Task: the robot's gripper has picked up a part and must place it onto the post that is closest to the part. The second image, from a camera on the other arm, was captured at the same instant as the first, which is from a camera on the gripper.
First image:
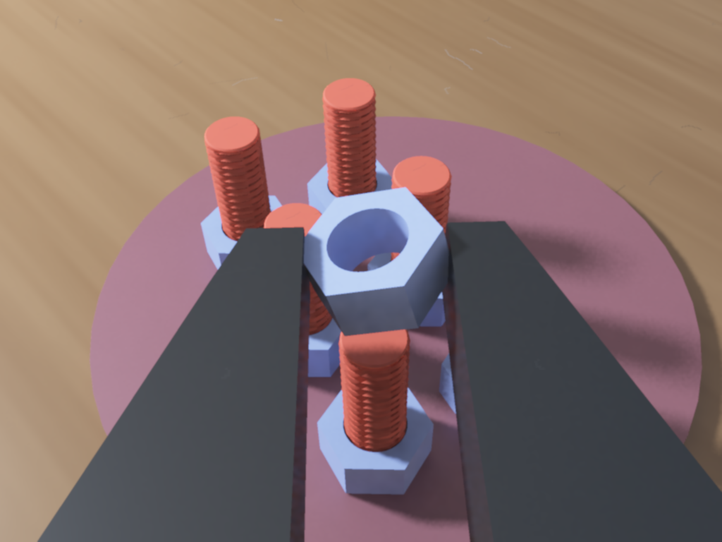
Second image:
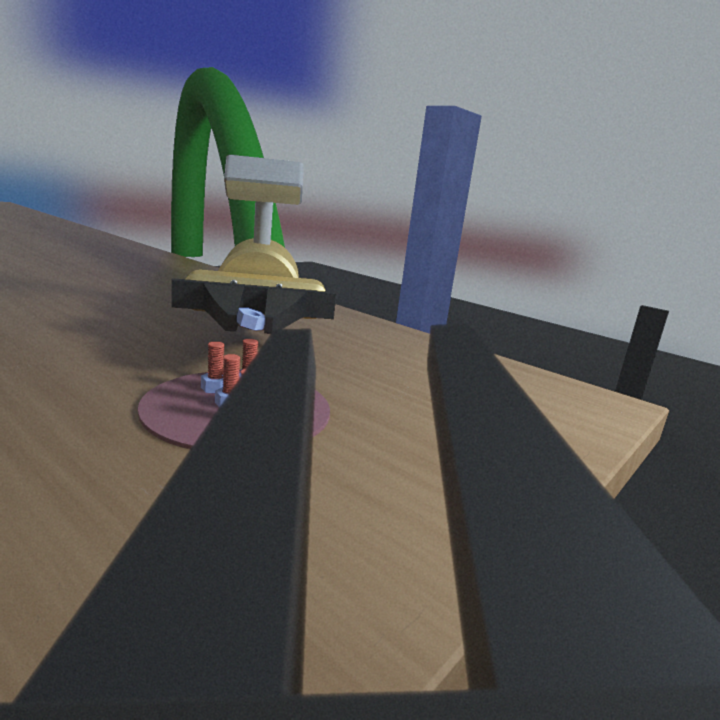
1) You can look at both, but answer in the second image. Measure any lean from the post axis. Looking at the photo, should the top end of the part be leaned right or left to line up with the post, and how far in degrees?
Left, 14°

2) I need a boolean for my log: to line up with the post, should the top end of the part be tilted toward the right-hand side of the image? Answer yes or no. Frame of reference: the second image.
no

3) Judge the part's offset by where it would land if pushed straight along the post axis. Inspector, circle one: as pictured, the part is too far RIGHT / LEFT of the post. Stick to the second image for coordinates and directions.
Left
